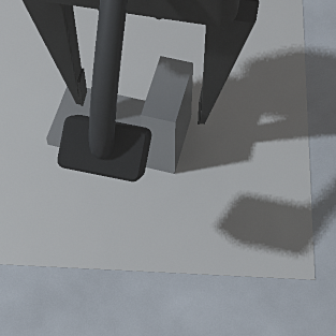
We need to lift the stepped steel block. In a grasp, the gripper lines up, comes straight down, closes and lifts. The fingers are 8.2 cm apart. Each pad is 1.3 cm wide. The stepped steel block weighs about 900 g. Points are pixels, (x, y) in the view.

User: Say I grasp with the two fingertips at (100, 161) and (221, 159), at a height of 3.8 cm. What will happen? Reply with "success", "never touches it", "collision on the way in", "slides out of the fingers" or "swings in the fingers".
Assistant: never touches it
